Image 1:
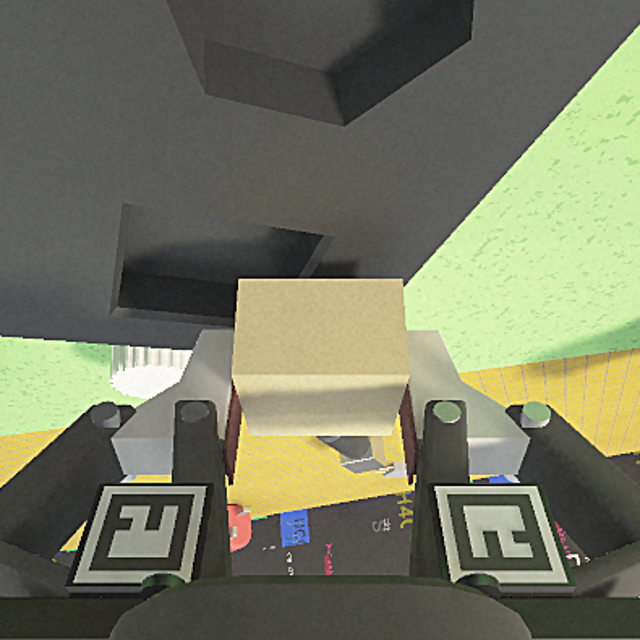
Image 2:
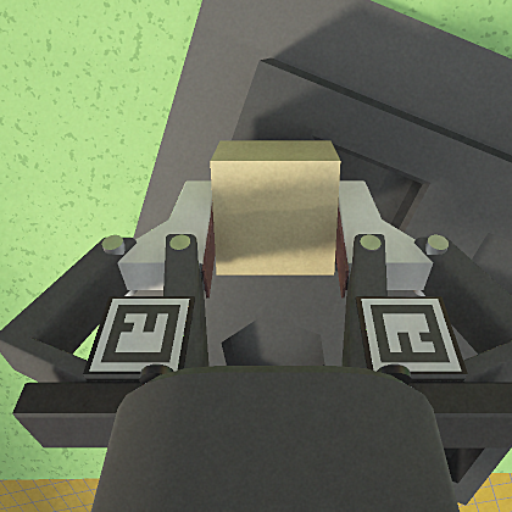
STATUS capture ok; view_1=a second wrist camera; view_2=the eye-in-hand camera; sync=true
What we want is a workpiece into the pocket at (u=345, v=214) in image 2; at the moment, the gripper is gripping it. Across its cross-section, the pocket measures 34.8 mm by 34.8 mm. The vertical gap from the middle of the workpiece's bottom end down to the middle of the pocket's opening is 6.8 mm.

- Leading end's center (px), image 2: (275, 192)
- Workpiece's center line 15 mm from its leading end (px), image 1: (320, 385)
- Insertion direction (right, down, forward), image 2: [0.09, -0.33, 0.94]
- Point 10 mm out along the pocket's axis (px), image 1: (214, 322)
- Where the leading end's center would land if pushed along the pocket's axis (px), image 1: (317, 293)
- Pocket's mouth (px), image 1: (213, 279)
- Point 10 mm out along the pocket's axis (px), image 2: (347, 226)
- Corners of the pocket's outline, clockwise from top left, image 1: (131, 210), (325, 240), (271, 327), (116, 313)
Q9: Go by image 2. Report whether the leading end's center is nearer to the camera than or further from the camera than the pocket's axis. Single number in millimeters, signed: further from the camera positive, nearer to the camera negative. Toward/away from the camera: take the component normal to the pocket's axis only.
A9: -8.0
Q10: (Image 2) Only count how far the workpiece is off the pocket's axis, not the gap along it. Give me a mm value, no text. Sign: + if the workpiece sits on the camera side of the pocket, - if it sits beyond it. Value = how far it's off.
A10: 8.0
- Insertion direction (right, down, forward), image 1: [-0.09, -0.90, 0.42]
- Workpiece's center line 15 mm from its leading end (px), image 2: (275, 212)
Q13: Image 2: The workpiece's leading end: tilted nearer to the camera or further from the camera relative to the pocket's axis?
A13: Nearer
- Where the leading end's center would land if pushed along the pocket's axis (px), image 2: (277, 186)
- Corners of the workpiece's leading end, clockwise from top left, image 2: (220, 140), (330, 140), (326, 240), (224, 240)
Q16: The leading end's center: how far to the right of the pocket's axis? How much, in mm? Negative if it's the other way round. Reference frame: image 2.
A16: -21.1
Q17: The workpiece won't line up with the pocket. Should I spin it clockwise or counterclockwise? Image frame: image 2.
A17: Spin it 21° clockwise.
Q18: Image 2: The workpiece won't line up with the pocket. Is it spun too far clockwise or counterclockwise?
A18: It's spun 21° too far counterclockwise.
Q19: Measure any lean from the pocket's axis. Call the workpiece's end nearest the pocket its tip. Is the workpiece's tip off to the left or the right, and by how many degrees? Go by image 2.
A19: The left, 5°
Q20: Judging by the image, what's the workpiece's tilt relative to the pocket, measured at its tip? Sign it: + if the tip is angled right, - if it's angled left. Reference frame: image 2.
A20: -5°
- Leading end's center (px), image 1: (320, 320)
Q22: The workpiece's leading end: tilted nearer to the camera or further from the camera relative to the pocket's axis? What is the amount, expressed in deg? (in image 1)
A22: Further, 2°
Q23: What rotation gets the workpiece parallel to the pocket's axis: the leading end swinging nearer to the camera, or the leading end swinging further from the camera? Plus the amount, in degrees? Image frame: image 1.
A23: Nearer, 2°
